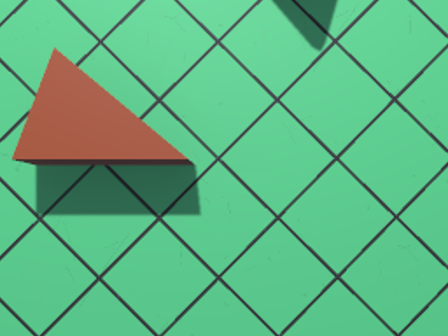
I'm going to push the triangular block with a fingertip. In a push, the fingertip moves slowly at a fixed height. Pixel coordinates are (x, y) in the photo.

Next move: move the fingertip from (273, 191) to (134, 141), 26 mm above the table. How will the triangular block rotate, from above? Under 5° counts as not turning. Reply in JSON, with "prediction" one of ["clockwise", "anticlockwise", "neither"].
{"prediction": "neither"}

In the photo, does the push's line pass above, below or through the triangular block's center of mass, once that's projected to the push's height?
Through it

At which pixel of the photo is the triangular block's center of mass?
(94, 127)
